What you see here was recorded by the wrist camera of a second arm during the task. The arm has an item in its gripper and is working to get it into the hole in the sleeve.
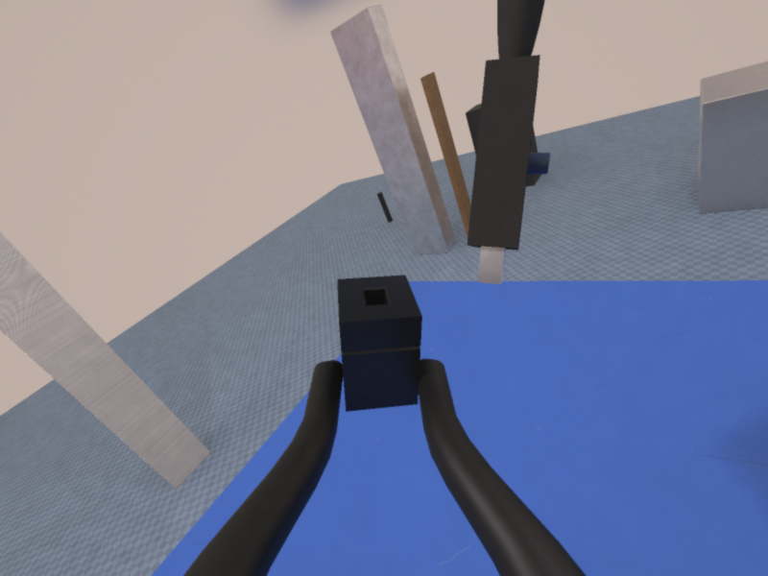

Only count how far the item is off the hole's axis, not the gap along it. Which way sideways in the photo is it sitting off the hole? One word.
right
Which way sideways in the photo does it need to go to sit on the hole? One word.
left
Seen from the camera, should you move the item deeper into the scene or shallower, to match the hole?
Deeper
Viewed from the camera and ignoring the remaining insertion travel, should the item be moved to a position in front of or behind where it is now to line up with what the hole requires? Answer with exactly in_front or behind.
behind
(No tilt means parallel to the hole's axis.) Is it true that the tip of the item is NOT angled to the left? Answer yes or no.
no
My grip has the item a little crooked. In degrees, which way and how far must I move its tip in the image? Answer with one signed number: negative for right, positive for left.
-2°
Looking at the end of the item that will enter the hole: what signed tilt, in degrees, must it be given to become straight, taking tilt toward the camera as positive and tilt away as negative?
-23°
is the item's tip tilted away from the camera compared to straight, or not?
no
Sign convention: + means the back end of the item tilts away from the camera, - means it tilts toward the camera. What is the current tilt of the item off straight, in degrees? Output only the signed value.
+23
